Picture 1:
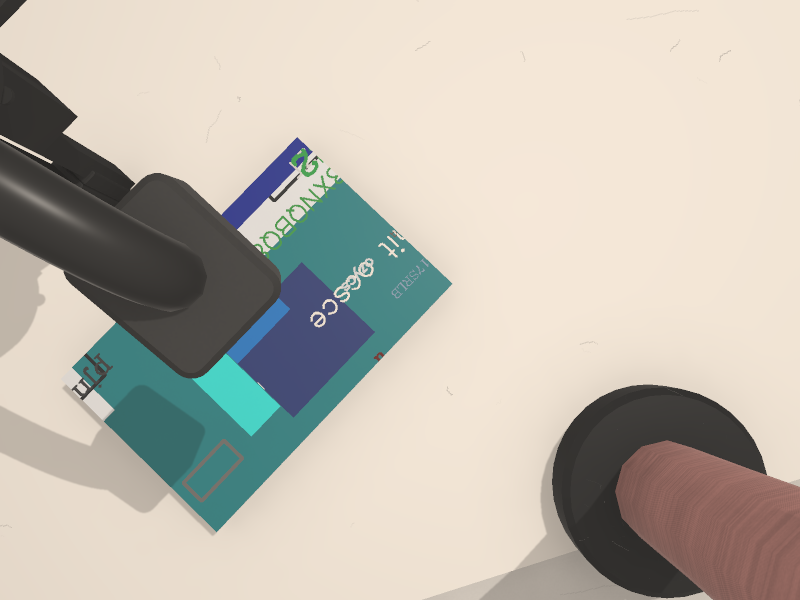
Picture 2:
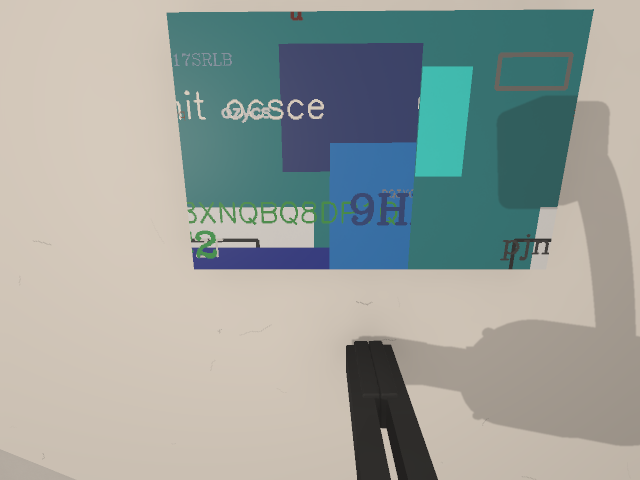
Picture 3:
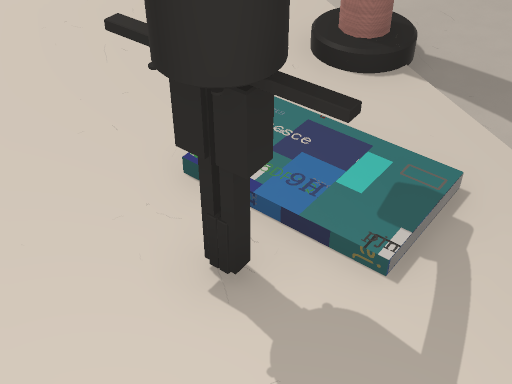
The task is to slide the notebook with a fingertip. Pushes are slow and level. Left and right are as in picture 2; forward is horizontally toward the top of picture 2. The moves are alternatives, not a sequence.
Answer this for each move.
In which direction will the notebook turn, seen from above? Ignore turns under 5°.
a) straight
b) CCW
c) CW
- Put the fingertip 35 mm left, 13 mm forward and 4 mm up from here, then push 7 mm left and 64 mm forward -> c
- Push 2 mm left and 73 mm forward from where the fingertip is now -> a
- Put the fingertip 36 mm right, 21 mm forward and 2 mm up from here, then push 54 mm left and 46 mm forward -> c
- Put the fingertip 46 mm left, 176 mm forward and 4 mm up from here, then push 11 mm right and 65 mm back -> b
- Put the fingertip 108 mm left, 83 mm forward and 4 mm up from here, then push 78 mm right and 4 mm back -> b
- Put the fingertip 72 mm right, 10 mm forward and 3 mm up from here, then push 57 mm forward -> b
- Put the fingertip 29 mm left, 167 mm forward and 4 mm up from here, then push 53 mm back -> b
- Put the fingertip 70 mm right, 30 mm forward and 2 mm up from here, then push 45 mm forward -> b
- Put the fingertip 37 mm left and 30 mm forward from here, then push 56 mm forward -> c
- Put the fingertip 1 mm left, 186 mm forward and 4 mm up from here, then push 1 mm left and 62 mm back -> a
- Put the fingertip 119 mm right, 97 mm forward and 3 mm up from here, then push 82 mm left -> a
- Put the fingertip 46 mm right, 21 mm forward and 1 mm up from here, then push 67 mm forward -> b
